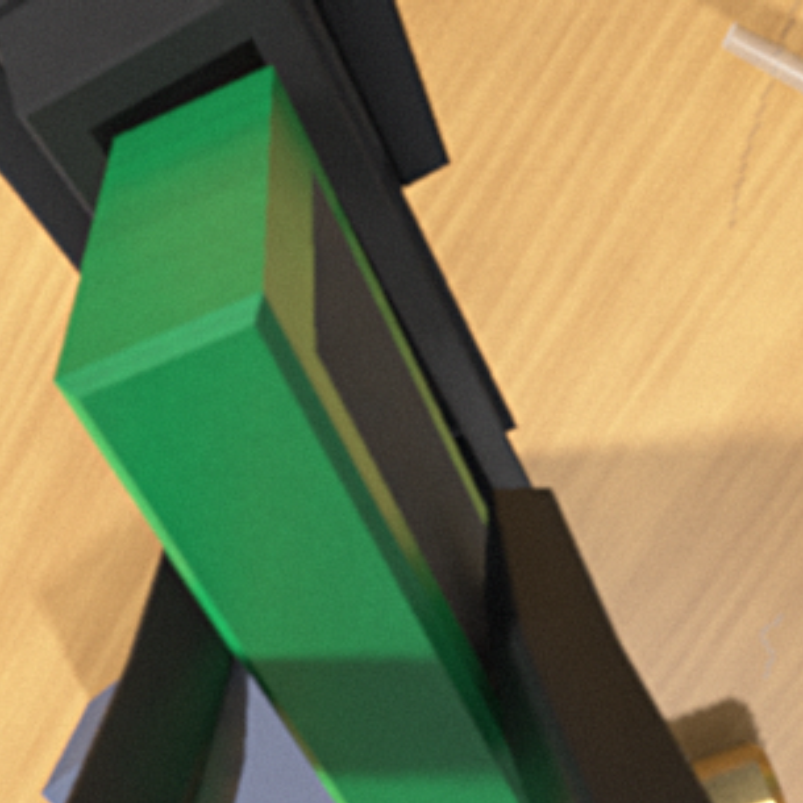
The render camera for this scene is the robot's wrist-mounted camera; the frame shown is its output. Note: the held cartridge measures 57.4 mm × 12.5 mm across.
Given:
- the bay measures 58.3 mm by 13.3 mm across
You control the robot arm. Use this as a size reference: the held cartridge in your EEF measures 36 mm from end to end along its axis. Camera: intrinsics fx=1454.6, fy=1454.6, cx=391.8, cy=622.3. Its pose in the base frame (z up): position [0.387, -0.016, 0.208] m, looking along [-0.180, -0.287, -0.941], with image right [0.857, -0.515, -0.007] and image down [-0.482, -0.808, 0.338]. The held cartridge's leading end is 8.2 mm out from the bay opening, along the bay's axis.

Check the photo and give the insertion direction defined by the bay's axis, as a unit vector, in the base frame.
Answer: [0.00, 0.57, -0.82]

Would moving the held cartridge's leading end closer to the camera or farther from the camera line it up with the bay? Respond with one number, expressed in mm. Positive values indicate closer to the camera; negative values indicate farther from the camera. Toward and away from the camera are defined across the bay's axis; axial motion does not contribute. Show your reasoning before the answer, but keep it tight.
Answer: Leading end at (359, 414), bay at (333, 353)
Gap along the axis ≈ 8.2 mm
Pushed straight in, it lands at (333, 352)
Its miss has a component of 0.5 px closer to the camera
Scale that way ≈ 8.84 px/mm
Offset = 0.5 / 8.84 = 0.1 mm
Final answer: -0.1

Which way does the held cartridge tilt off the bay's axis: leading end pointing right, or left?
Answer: right

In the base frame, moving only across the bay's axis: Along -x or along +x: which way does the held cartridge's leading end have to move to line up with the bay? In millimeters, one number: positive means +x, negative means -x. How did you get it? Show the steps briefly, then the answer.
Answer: Move right ≈ 0.0 mm, along [0.98, -0.15, -0.10]
Move farther from the camera ≈ 0.1 mm, along [-0.19, -0.81, -0.56]
x: 0.0 × 0.98 + 0.1 × -0.19 = 0.0 mm
Final answer: 0.0

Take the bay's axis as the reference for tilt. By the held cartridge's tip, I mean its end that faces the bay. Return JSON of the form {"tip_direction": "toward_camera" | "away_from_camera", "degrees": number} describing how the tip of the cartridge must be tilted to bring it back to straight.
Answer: {"tip_direction": "toward_camera", "degrees": 14}

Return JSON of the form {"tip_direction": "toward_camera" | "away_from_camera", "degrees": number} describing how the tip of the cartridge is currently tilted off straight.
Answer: {"tip_direction": "away_from_camera", "degrees": 14}

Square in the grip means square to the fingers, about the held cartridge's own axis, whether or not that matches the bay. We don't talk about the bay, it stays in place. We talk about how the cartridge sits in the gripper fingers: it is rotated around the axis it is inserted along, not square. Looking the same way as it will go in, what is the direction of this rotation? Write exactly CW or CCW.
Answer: CCW

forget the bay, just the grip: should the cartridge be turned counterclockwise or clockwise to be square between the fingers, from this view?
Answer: clockwise

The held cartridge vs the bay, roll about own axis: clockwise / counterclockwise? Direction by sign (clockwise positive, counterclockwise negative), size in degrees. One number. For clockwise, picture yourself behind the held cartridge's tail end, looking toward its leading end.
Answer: +1

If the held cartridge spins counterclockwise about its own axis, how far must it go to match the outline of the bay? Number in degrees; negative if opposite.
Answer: +1

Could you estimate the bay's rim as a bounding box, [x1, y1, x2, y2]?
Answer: [87, 36, 505, 569]

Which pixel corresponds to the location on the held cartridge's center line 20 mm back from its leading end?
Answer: (367, 559)

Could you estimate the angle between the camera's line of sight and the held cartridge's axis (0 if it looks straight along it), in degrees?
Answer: 31

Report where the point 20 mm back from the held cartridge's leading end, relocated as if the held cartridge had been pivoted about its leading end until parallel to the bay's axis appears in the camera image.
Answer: (432, 589)
